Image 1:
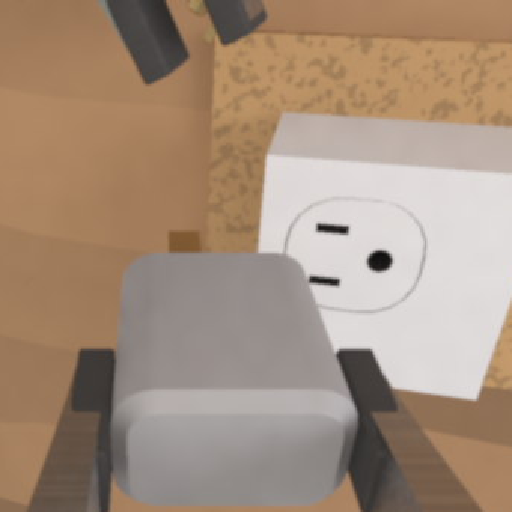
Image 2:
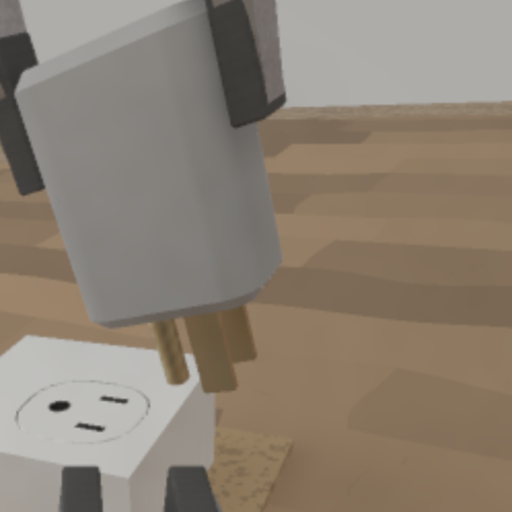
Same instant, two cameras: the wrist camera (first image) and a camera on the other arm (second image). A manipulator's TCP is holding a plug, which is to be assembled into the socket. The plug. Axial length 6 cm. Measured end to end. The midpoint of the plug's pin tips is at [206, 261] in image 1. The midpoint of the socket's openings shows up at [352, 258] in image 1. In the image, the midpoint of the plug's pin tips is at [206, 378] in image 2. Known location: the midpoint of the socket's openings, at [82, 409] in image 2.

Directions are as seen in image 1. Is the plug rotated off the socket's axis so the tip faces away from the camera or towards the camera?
Away
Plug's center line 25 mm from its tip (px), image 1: [215, 325]
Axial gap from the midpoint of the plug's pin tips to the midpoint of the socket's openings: 13.4 mm
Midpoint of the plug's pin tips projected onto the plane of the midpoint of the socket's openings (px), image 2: [205, 436]
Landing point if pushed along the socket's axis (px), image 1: [218, 234]
